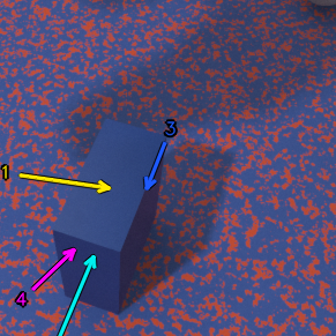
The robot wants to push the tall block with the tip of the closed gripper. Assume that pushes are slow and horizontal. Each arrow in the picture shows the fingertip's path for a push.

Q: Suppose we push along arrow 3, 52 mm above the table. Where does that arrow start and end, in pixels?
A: From [164, 143] to [146, 188]

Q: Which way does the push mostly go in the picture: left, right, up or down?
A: down

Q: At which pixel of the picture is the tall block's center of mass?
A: [112, 221]

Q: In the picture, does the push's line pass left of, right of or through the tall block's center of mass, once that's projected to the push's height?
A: Right of it

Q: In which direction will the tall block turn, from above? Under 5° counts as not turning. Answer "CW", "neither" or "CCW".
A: CW
